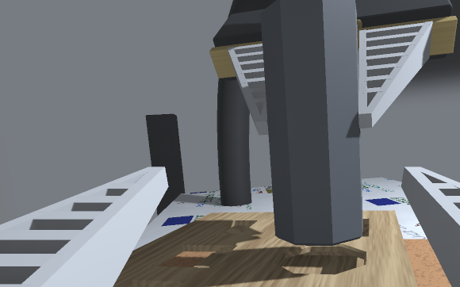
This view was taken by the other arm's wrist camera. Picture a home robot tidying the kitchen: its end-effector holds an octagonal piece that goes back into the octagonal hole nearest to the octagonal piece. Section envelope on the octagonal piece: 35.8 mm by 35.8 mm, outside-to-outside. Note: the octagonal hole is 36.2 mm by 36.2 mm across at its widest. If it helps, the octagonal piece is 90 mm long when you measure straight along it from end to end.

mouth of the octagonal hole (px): [321, 257]
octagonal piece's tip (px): [320, 233]
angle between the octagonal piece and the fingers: 54°
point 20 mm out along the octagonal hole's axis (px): [318, 212]
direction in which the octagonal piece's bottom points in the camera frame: [0.06, 0.99, 0.14]
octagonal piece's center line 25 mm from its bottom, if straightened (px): [317, 176]
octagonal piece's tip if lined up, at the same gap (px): [320, 233]
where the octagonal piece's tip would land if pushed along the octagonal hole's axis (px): [321, 257]

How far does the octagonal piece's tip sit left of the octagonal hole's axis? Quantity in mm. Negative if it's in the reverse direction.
0

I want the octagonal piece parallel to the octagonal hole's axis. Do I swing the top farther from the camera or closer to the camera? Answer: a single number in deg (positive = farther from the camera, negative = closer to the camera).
0
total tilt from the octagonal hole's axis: 0°
